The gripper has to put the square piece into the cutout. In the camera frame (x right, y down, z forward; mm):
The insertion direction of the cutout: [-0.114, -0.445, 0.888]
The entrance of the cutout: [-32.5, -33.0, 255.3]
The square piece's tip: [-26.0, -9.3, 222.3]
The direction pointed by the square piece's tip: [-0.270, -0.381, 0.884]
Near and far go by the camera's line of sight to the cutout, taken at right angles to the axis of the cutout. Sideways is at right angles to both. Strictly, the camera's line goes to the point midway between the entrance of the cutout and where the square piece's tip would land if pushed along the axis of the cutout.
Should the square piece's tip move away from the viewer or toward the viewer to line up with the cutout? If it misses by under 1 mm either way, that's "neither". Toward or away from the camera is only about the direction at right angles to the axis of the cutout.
toward

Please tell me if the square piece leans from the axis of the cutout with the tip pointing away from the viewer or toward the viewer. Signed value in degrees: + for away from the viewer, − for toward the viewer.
4

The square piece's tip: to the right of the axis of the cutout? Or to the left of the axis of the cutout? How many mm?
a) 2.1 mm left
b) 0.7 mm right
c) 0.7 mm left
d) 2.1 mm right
d

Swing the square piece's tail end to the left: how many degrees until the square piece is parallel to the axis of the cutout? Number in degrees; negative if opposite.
9
